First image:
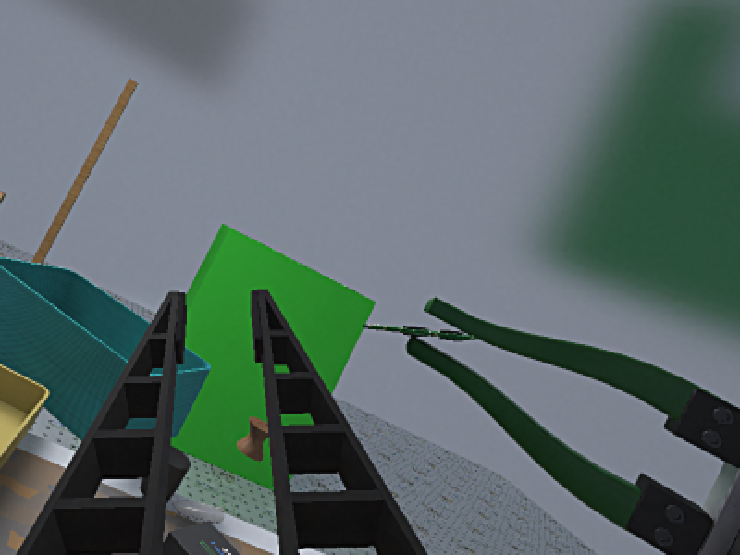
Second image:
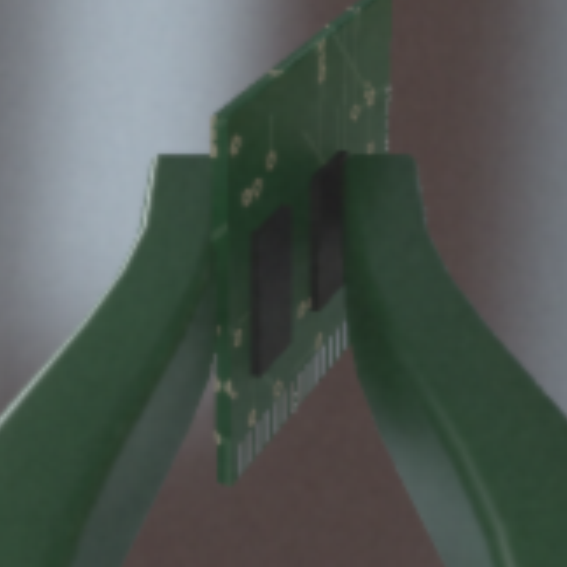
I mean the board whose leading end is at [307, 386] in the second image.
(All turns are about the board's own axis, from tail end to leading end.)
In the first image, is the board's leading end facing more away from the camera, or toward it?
Toward
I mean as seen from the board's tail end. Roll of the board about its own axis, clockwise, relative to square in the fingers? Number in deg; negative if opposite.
24.2
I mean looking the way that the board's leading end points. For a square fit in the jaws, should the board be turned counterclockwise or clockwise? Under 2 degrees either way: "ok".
Counterclockwise
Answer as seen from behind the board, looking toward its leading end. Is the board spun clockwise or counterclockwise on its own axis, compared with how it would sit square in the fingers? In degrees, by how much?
Clockwise, 24.2 degrees
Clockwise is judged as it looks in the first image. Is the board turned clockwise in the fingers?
No
